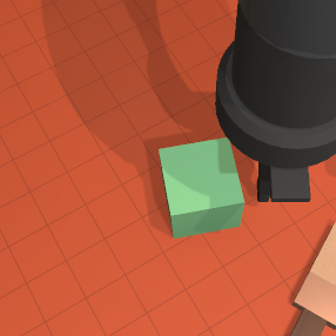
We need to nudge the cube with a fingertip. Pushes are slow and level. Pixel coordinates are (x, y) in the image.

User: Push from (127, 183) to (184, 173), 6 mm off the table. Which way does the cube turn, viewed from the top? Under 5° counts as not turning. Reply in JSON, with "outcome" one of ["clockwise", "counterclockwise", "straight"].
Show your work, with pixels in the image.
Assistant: In the image, it goes mostly right.
The center of mass is at (200, 189). Projected to the push's height, it's at (200, 198).
The push's line passes above the center of mass.
Pushing right, above the center of mass, turns it clockwise.
Answer: {"outcome": "clockwise"}
